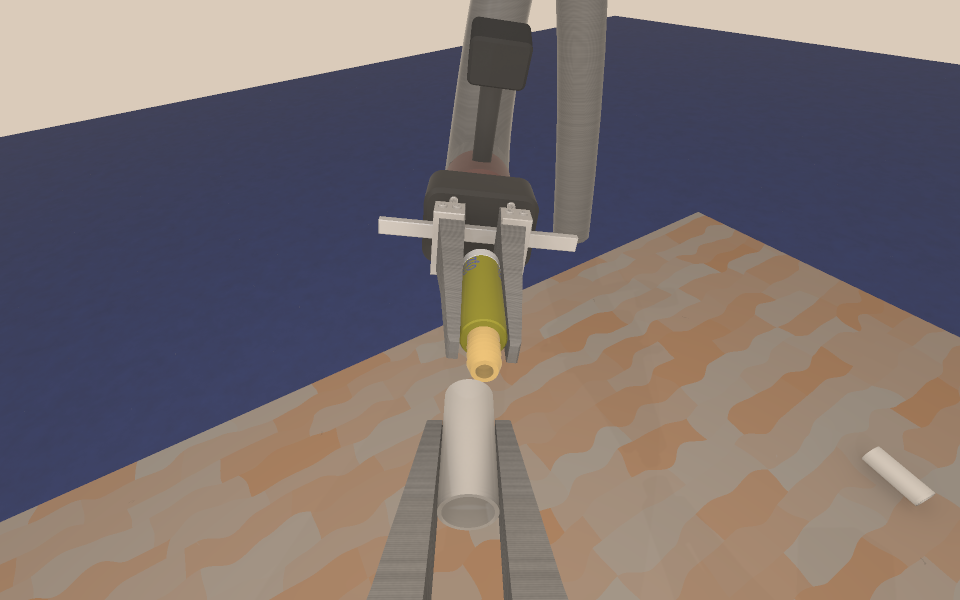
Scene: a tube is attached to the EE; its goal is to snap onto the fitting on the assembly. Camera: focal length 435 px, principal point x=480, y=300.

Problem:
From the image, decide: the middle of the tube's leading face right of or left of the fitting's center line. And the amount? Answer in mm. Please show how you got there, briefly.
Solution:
Leading end at x=469, y=396, fitting at x=484, y=371
Gap along the axis ≈ 14.2 mm
Pushed straight on, it lands at x=469, y=367
Its miss has a component of 15.2 px left
Scale that way ≈ 2.73 px/mm
Offset = 15.2 / 2.73 = 5.6 mm
=> 5.6 mm left

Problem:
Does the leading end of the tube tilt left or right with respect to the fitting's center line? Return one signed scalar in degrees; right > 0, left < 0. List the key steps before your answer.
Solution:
Leading end at x=469, y=396
30 mm back along its center line: x=468, y=474
If it were straight, that would be at x=468, y=474
The difference has a component of 0.0 px left
At about 3.59 px/mm, that's 0.0 / 3.59 = 0.0 mm
Its tail end leans asin(0.0 / 30) = 0° that way
=> 0

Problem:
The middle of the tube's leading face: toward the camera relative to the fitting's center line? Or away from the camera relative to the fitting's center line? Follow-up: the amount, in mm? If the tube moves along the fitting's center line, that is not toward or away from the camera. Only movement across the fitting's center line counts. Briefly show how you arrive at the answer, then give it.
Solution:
Leading end at x=469, y=396, fitting at x=484, y=371
Gap along the axis ≈ 14.2 mm
Pushed straight on, it lands at x=469, y=367
Its miss has a component of 4.0 px toward the camera
Scale that way ≈ 2.06 px/mm
Offset = 4.0 / 2.06 = 1.9 mm
=> 1.9 mm toward
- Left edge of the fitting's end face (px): x=470, y=371
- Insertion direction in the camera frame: [-0.02, -0.54, 0.84]
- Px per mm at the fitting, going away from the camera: 2.0
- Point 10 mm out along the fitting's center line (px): x=485, y=391
